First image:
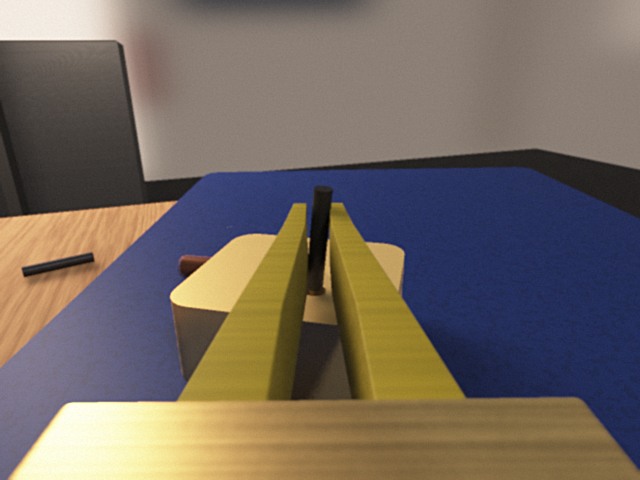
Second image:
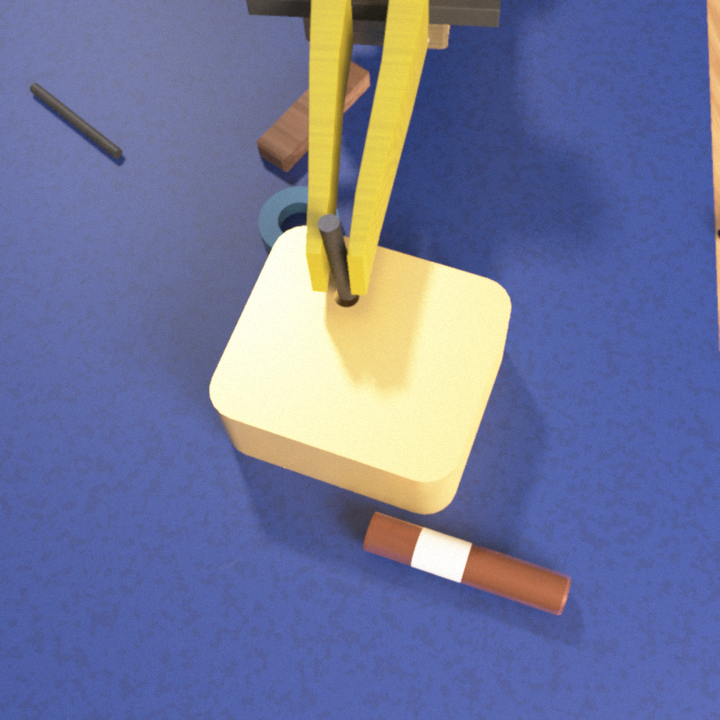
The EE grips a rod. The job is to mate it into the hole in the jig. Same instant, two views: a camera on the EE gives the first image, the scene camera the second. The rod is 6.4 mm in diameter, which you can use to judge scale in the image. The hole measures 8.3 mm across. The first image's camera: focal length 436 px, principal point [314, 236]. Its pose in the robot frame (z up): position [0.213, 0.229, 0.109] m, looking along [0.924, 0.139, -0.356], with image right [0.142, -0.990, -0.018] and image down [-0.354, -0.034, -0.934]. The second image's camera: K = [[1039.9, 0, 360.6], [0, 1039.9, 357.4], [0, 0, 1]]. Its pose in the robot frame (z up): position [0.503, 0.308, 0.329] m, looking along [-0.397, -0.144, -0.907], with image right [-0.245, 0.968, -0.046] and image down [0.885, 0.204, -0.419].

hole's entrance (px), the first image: [315, 290]
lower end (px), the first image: [314, 286]
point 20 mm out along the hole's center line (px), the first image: [314, 239]
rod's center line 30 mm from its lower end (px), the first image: [321, 209]
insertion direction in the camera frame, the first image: [0.02, 0.93, 0.36]
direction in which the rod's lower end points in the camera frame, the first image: [-0.08, 0.91, 0.41]
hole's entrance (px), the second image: [346, 296]
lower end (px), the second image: [347, 292]
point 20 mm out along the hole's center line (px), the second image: [343, 265]
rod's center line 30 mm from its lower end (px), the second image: [332, 237]
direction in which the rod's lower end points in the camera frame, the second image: [0.14, 0.48, 0.87]
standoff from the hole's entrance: 2 mm
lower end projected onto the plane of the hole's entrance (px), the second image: [348, 294]
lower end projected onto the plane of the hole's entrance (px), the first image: [314, 291]

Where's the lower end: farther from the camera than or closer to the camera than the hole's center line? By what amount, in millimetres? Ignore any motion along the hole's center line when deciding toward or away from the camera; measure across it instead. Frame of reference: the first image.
0 mm

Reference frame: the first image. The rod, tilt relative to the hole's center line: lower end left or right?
left

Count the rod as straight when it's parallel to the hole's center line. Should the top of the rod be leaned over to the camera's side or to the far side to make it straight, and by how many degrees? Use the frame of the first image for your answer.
To the far side, 4 degrees.

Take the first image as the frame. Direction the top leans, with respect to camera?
Toward the camera.
